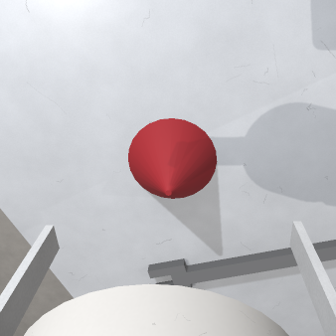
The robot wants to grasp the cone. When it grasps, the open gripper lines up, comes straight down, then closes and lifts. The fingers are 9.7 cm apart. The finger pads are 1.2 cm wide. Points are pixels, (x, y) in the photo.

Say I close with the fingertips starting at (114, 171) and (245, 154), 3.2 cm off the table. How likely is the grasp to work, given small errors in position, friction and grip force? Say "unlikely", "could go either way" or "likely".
could go either way
